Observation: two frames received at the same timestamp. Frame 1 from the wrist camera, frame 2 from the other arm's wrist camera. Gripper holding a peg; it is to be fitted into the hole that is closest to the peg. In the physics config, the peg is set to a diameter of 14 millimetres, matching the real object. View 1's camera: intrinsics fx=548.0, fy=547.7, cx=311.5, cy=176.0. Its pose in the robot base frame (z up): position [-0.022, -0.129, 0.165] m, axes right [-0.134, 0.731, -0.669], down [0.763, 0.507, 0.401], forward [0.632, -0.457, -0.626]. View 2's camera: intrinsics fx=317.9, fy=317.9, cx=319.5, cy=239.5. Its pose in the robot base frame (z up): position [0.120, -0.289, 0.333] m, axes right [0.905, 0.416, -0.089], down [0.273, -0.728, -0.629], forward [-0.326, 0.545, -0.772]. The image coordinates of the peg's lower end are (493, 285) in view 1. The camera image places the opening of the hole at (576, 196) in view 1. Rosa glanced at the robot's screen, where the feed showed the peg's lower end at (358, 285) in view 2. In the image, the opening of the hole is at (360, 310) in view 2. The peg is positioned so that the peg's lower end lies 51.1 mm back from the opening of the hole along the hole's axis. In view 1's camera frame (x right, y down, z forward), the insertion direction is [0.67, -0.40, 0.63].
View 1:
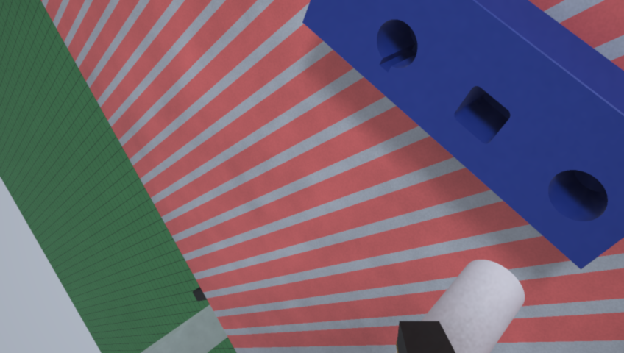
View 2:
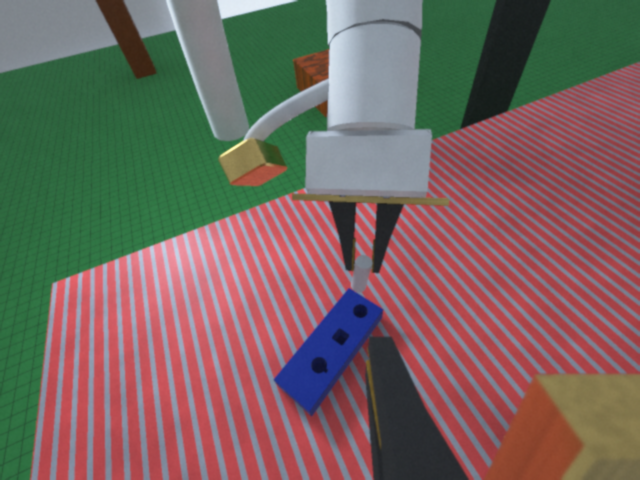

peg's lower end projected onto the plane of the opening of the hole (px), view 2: (358, 310)
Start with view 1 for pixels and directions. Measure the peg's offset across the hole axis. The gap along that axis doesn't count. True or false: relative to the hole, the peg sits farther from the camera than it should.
False
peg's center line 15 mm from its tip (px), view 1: (459, 330)
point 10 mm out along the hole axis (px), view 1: (563, 211)
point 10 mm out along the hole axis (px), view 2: (360, 306)
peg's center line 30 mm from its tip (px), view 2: (362, 267)
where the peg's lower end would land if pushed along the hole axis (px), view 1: (578, 189)
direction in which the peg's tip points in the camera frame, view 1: [0.65, -0.50, 0.57]
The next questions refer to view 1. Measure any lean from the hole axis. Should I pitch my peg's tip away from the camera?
Yes.
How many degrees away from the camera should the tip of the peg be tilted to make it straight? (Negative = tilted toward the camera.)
6°
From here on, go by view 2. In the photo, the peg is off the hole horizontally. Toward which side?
The left side
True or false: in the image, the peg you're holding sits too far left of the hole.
True
